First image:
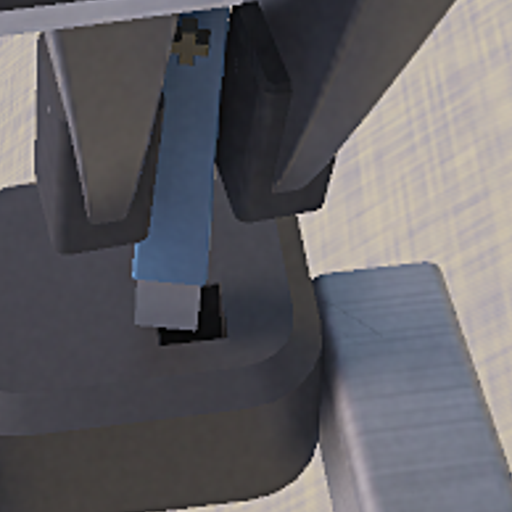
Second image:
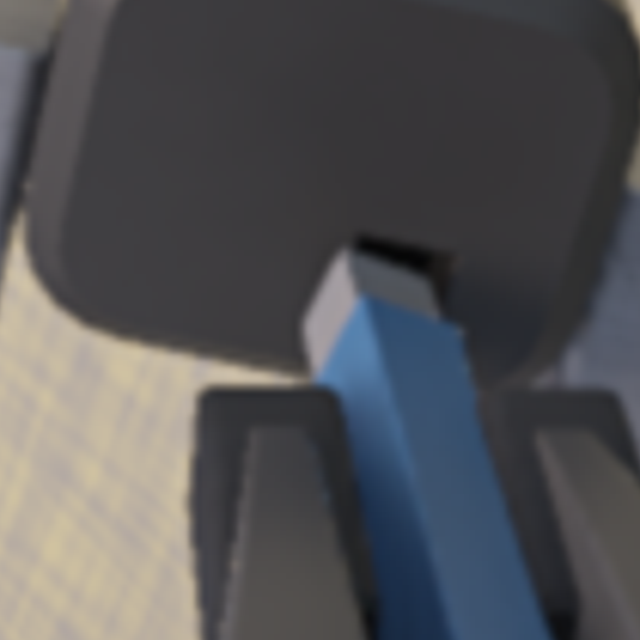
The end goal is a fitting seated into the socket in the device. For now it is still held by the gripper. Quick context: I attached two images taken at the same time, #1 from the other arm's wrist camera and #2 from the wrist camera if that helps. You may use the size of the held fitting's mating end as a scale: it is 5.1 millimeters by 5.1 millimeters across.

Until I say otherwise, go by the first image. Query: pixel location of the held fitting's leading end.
(168, 304)
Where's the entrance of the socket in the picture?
(190, 313)
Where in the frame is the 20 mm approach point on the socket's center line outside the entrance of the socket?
(179, 146)
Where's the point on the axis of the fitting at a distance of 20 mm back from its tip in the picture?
(182, 131)
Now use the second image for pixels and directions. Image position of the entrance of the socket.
(395, 288)
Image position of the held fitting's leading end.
(364, 300)
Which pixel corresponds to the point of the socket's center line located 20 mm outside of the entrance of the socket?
(413, 480)
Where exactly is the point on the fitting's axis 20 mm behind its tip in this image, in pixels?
(420, 504)
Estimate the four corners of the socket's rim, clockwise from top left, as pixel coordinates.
(359, 234), (458, 255), (431, 342), (334, 321)
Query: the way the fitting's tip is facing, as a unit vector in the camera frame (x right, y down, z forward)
[-0.03, -0.44, 0.90]
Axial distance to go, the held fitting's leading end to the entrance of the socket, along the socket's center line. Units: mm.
1.8 mm
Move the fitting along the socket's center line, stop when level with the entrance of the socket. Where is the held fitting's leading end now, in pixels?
(363, 285)
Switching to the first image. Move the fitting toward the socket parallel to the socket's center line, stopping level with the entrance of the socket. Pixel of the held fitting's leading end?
(169, 318)
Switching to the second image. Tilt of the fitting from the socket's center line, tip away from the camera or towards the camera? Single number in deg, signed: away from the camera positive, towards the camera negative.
-1.9
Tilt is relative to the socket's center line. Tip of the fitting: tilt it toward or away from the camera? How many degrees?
Away, 1.9°
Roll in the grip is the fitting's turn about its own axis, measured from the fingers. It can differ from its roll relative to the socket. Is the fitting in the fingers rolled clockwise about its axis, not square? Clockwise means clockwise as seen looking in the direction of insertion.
Yes
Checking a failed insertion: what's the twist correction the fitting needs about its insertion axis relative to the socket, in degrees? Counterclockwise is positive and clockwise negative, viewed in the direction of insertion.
10.6°
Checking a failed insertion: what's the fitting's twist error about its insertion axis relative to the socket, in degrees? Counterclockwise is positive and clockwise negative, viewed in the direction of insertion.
-10.6°
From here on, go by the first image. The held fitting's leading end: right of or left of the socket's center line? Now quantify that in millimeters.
1.8 mm left
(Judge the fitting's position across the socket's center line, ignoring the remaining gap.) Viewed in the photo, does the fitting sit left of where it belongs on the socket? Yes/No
Yes
